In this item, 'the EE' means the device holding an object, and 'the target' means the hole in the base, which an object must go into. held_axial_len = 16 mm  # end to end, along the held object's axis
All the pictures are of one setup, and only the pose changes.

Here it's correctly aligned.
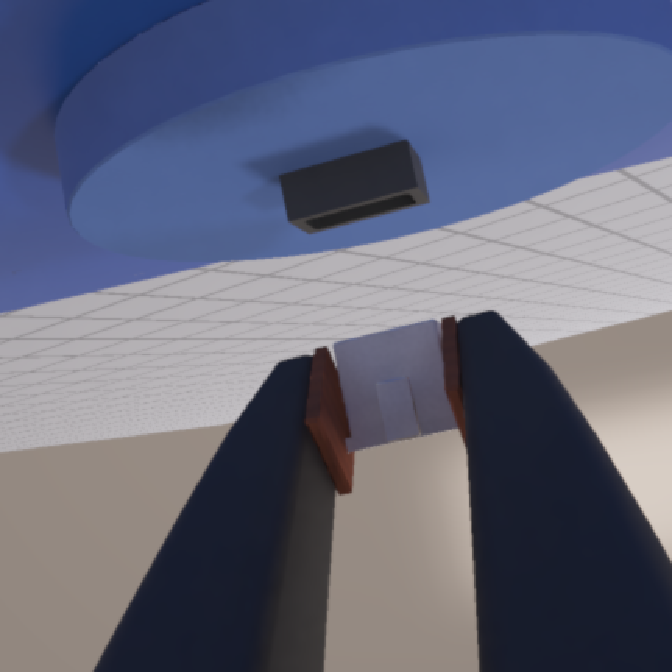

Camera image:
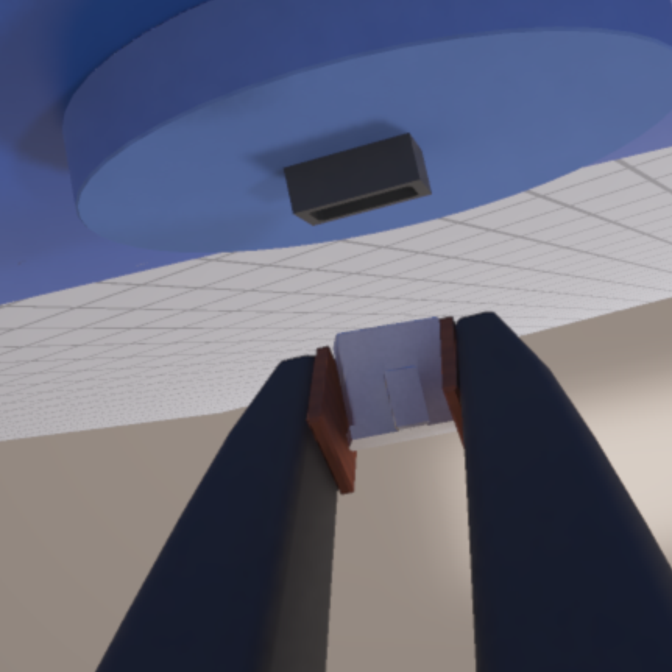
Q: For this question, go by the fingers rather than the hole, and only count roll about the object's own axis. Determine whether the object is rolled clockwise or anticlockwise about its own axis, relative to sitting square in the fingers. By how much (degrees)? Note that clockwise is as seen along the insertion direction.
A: 21° clockwise

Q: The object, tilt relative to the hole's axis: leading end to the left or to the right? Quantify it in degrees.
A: 1° left

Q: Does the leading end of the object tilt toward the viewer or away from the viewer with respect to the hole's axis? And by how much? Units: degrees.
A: 12° away

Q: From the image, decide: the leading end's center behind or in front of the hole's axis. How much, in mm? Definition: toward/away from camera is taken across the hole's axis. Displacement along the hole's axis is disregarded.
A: 2 mm in front
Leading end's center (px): [385, 331]
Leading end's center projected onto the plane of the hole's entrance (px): [356, 203]

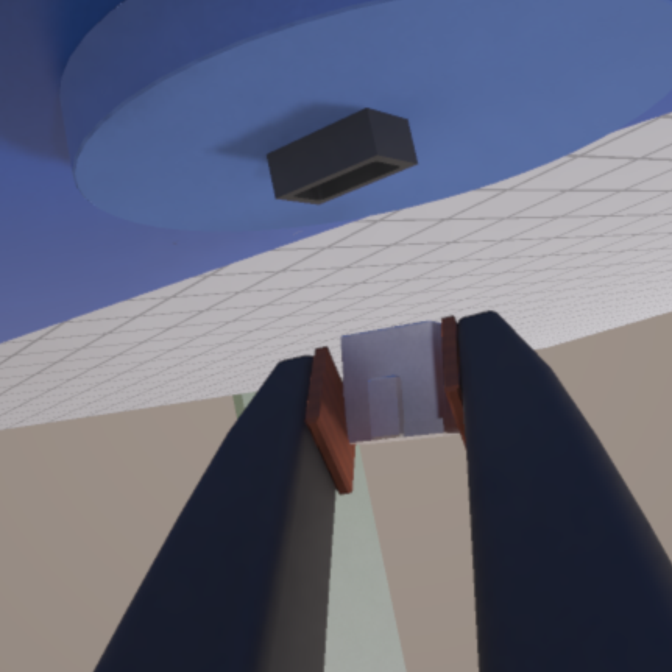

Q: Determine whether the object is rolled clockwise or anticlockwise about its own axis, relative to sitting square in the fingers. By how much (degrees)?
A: 19° anticlockwise

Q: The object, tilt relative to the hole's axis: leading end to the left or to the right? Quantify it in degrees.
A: 8° right

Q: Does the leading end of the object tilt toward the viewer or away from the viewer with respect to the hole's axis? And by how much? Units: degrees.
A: 3° away

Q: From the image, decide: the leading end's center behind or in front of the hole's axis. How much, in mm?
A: 1 mm in front
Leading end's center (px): [394, 330]
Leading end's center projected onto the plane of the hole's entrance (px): [361, 176]

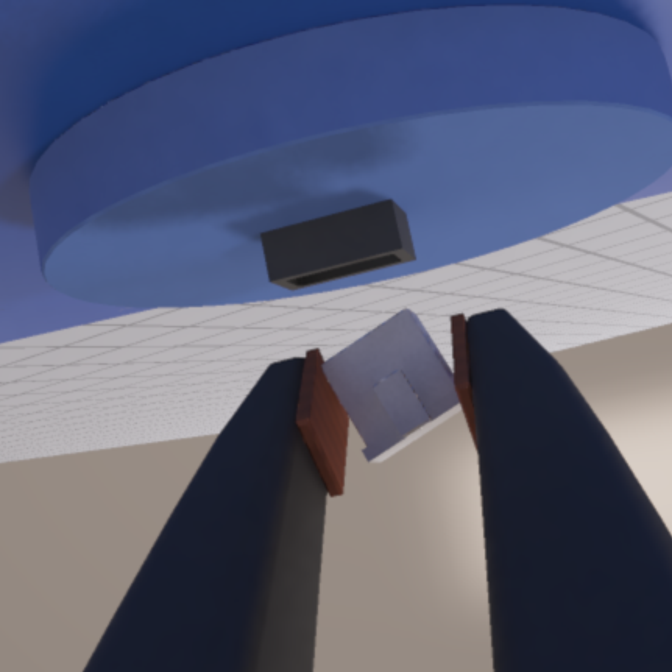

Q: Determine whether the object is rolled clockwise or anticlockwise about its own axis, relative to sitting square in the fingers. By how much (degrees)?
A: 1° anticlockwise

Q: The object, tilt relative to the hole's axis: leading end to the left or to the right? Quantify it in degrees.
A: 19° left

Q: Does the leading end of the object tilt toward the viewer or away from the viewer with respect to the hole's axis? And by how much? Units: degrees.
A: 8° away

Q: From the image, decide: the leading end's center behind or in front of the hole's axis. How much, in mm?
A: 3 mm behind
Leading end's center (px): [367, 338]
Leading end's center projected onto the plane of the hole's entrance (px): [353, 273]

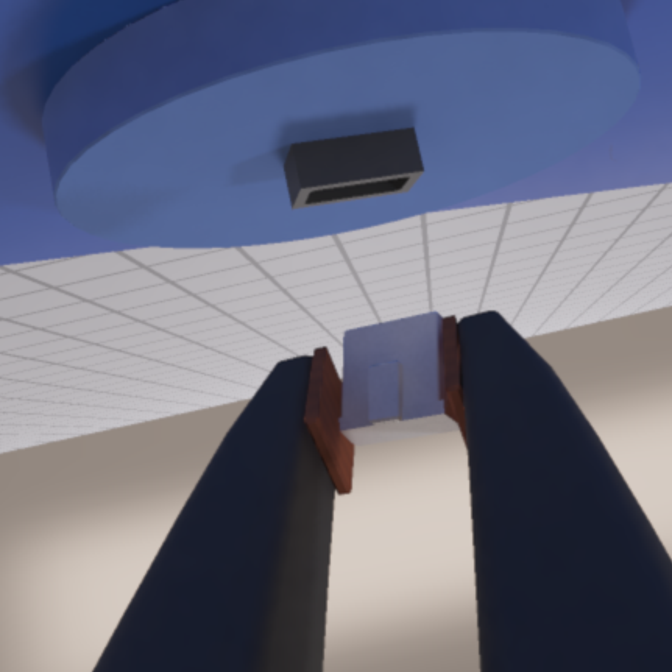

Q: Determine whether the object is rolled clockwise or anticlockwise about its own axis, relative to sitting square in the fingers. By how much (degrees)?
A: 12° anticlockwise

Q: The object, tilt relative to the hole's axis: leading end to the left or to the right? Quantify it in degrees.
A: 11° right

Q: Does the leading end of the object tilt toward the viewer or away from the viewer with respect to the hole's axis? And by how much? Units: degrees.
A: 18° away

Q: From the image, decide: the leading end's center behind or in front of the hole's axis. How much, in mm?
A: 6 mm in front
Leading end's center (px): [398, 328]
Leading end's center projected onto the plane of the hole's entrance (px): [365, 178]

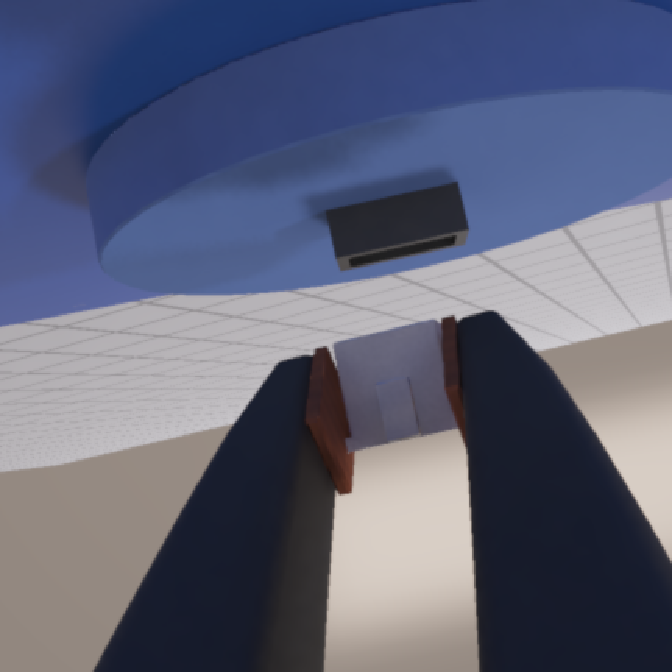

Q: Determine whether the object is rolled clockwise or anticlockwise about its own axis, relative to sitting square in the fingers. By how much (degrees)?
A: 0°

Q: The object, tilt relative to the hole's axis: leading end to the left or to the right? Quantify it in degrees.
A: 0°

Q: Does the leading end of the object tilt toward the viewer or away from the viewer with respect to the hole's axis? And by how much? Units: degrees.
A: 0°

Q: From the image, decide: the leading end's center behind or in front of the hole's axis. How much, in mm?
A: 1 mm in front
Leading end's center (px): [387, 332]
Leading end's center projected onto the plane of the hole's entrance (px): [370, 256]

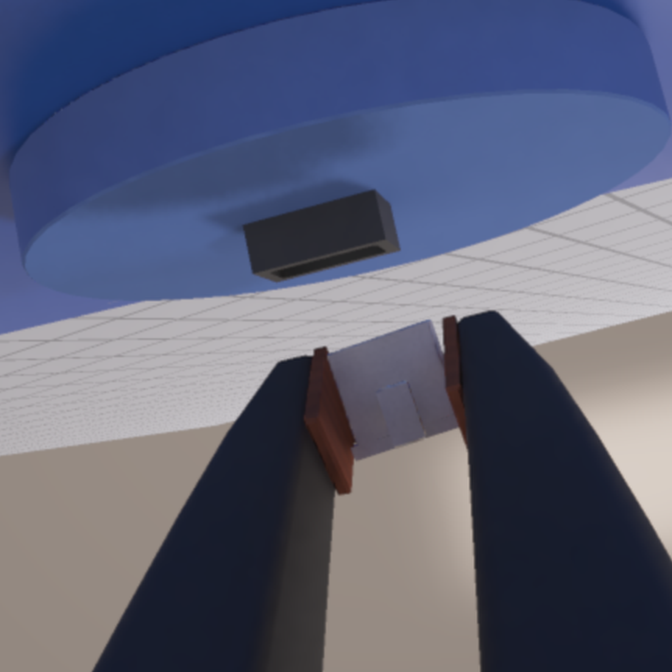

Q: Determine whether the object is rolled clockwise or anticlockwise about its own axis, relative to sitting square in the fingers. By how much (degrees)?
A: 2° clockwise

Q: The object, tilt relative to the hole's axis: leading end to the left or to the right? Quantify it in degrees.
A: 7° left

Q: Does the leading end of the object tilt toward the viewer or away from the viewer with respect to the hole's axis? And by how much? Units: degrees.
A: 5° toward

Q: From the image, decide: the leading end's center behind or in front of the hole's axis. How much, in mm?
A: 3 mm behind
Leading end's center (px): [379, 336]
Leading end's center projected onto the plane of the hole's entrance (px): [362, 258]

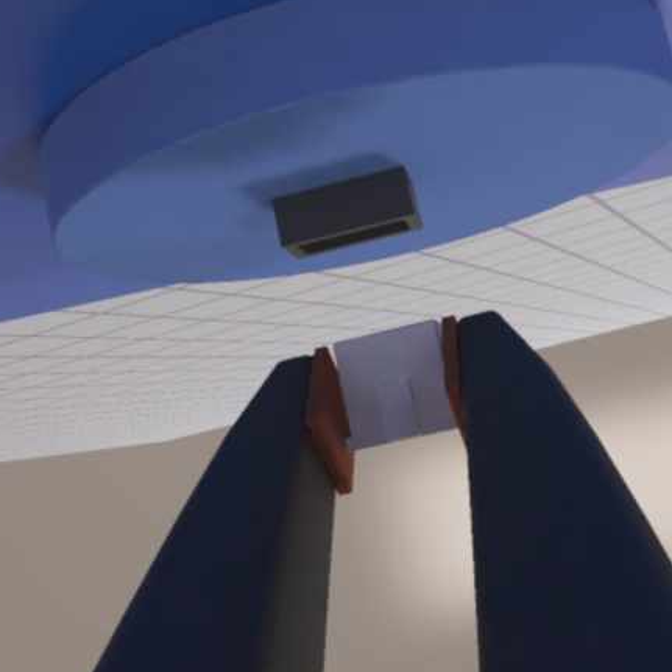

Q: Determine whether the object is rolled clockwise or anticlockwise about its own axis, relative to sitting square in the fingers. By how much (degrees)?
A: 0°

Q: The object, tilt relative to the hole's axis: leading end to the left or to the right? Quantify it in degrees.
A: 0°

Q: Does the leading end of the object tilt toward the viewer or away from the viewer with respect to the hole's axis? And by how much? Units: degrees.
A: 0°

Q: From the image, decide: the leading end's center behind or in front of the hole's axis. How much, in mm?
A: 1 mm behind
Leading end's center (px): [387, 332]
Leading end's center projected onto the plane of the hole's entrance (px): [366, 237]
